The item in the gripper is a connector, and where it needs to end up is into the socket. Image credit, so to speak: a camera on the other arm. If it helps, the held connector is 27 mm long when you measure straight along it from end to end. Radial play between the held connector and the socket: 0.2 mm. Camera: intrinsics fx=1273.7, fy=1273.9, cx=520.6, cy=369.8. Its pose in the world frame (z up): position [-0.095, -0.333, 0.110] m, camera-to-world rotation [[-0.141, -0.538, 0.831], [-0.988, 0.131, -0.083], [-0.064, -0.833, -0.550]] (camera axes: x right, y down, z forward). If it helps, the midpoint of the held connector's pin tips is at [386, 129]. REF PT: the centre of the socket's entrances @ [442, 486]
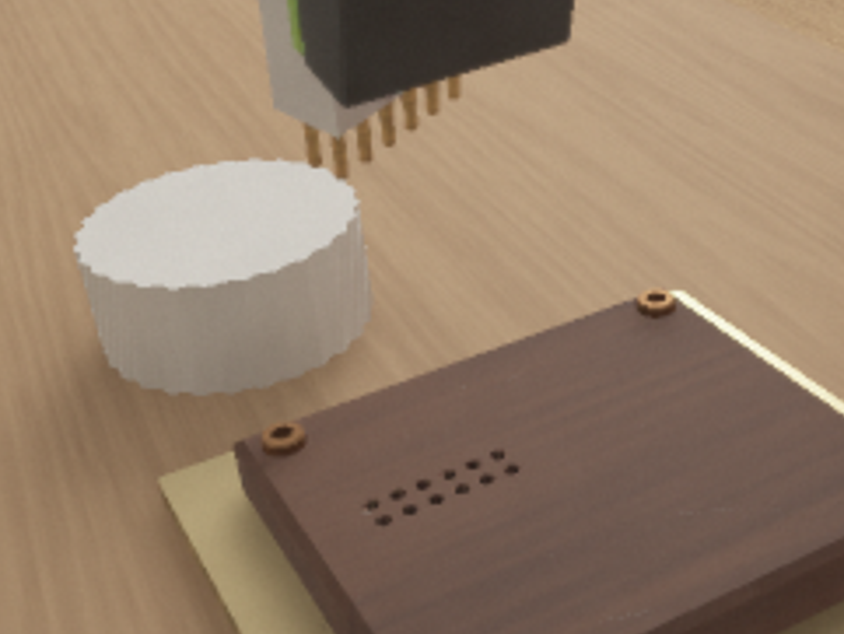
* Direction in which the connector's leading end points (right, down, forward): [-0.01, 0.71, 0.70]
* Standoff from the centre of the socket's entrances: 47.7 mm
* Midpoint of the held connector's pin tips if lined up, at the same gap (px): [396, 121]
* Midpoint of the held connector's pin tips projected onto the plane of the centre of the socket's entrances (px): [434, 496]

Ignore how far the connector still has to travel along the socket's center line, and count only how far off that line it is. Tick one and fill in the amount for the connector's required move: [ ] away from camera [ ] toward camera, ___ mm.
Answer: Away from camera, 1.8 mm

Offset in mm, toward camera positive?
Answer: 1.8 mm

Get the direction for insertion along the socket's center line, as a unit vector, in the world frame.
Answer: [0.00, 0.00, -1.00]

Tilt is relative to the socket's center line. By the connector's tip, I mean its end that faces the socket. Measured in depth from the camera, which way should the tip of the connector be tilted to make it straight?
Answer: Toward the camera

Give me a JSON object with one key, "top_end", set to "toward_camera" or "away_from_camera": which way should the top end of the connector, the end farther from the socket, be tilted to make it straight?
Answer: {"top_end": "away_from_camera"}

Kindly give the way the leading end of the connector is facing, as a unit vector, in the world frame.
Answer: [0.20, 0.05, -0.98]

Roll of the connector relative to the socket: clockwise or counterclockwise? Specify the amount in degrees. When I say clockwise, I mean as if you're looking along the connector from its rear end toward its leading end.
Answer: Counterclockwise, 24°

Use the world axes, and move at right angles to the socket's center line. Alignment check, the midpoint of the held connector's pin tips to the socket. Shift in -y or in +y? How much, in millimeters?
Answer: -y, 1.1 mm
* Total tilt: 12°
